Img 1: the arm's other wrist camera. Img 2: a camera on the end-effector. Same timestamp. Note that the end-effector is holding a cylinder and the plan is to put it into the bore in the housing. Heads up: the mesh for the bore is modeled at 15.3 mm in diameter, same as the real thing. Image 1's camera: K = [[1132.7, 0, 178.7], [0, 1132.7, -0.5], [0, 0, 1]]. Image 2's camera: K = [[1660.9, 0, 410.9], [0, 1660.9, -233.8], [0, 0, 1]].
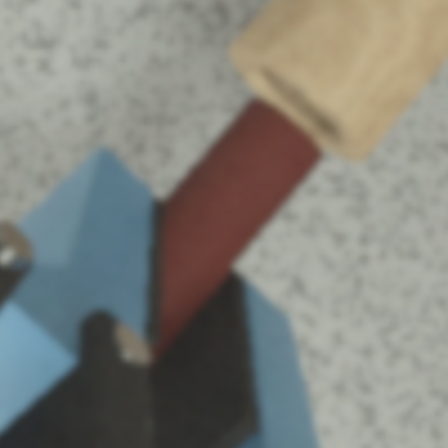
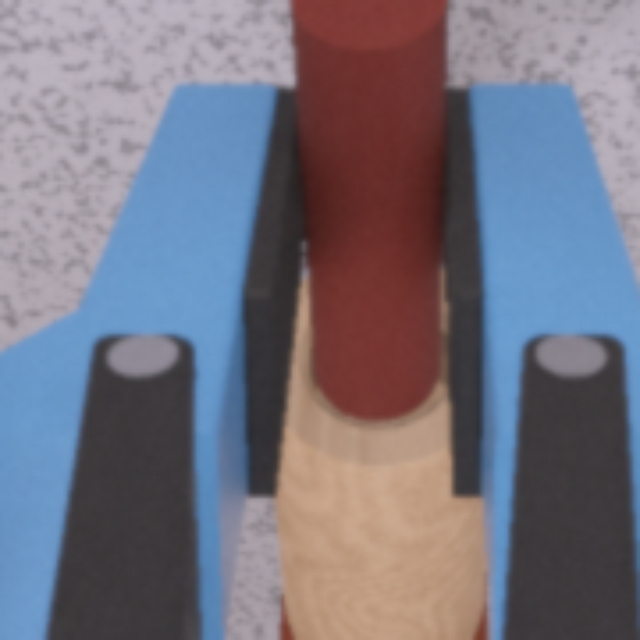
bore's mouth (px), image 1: (294, 104)
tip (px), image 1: (287, 127)
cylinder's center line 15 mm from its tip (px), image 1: (219, 208)
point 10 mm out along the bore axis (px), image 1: (250, 156)
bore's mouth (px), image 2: (379, 354)
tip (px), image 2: (377, 362)
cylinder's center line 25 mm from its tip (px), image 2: (373, 211)
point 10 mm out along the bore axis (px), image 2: (378, 298)
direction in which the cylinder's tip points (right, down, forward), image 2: [0.00, 0.79, 0.61]
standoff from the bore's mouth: 3.8 mm
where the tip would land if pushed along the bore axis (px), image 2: (377, 383)
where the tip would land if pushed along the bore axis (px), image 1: (305, 107)
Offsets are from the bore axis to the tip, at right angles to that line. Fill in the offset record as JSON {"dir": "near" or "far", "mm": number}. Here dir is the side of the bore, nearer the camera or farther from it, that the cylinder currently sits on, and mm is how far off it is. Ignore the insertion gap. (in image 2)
{"dir": "near", "mm": 3.4}
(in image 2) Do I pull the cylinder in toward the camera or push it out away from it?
Push it out away from the camera, 3.4 mm.
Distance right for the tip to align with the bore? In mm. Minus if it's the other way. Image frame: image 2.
0.3
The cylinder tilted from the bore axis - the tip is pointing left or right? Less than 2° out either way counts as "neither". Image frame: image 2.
neither
